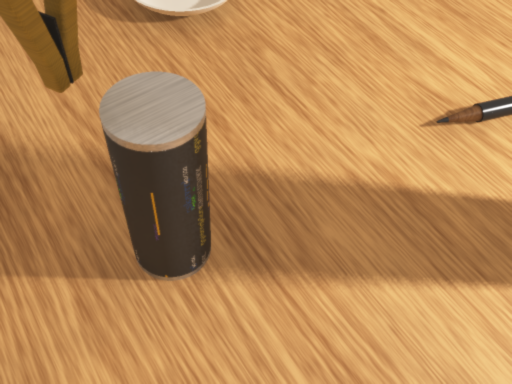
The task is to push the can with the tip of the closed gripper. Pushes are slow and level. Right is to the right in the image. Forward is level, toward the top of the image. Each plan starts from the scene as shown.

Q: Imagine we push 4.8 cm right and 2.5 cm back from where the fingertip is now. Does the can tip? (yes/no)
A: yes

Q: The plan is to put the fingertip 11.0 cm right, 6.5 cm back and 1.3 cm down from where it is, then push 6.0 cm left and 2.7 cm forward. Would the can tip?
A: Yes
